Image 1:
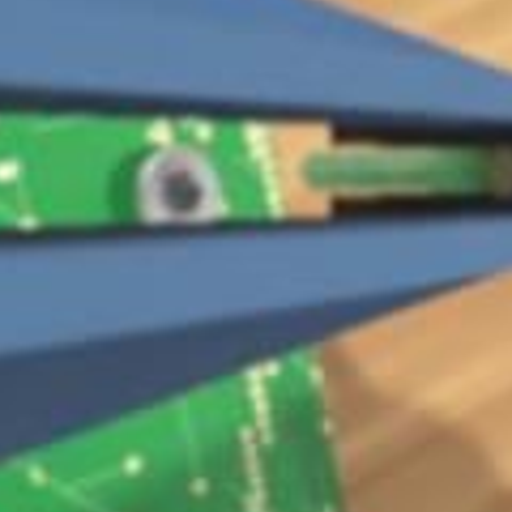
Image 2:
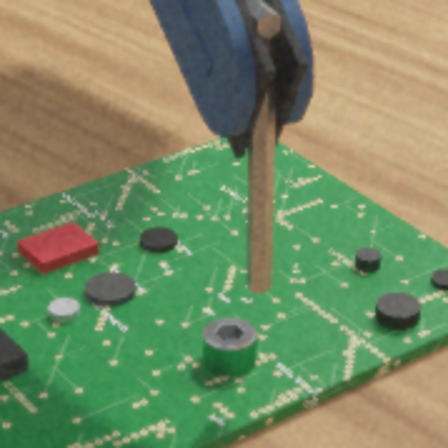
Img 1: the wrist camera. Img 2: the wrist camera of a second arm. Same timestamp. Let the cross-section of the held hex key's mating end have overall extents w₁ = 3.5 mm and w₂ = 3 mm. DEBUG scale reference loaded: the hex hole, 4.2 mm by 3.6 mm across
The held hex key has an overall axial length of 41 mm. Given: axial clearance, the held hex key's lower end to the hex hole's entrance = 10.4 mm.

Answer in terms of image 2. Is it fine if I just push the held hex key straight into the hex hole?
Not yet. Twist the held hex key 13° counterclockwise, as seen from its tail end. Shift the held hex key 4 mm left and 4 mm to the far side. Then push it straight in.
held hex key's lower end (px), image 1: (315, 170)
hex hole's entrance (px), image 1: (182, 194)
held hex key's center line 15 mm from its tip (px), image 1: (433, 170)
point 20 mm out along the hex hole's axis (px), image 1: (328, 193)
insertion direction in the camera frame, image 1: [-0.70, 0.01, 0.71]
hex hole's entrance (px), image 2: (229, 331)
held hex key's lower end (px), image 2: (259, 288)
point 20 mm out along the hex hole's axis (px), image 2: (231, 210)
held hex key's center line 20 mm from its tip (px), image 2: (261, 159)
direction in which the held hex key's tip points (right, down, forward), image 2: [0.00, 0.84, 0.54]
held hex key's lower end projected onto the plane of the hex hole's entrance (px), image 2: (257, 350)
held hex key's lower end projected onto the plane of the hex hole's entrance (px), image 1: (241, 171)

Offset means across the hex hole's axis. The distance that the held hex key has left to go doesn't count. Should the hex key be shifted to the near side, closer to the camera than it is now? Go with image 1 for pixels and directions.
Yes
